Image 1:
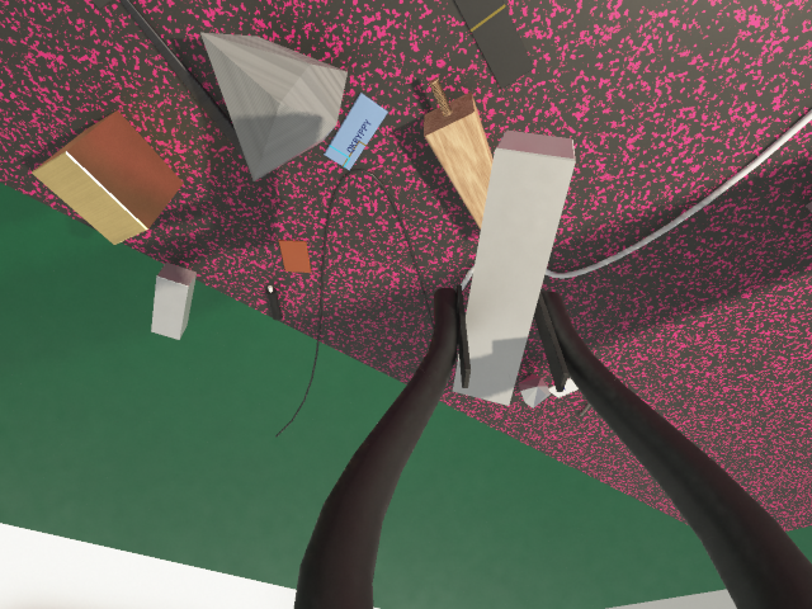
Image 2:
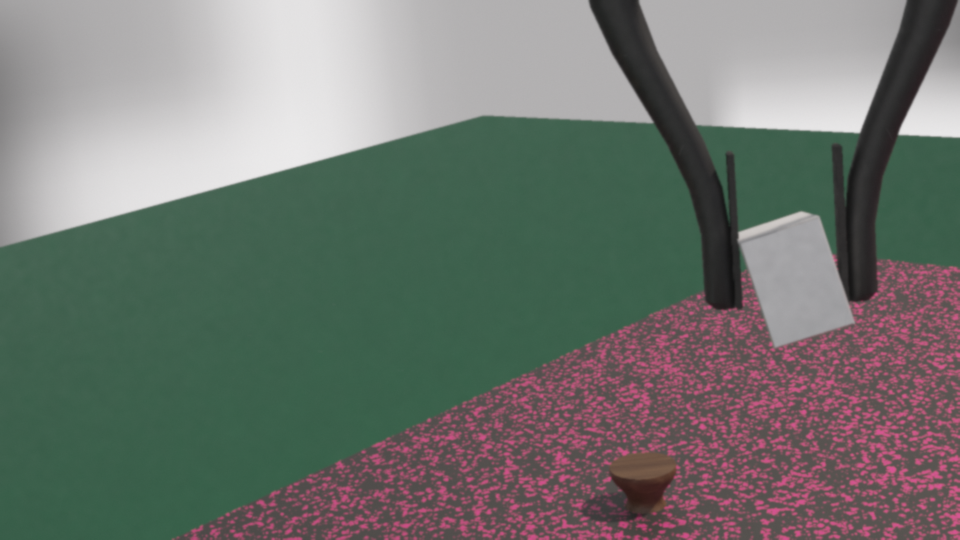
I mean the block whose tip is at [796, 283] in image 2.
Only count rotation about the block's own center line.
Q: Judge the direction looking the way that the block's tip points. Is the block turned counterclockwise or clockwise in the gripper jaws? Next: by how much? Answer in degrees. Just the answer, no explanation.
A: Clockwise, 15°
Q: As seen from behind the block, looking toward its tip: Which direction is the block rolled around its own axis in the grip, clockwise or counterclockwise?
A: Clockwise
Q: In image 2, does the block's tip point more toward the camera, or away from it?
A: Toward
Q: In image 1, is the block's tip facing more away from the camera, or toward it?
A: Away
